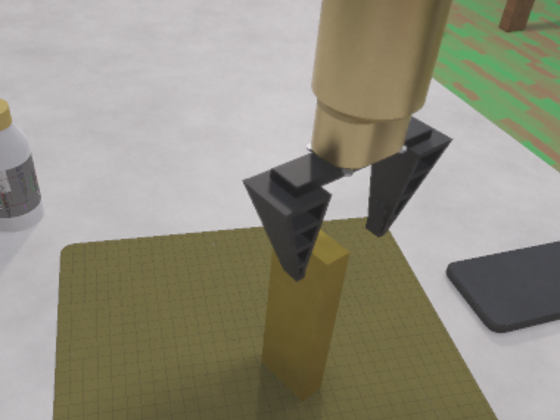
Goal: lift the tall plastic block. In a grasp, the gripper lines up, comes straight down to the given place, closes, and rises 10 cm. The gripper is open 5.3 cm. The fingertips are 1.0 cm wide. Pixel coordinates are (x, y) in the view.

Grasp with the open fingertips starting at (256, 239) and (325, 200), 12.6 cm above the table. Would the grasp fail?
Yes
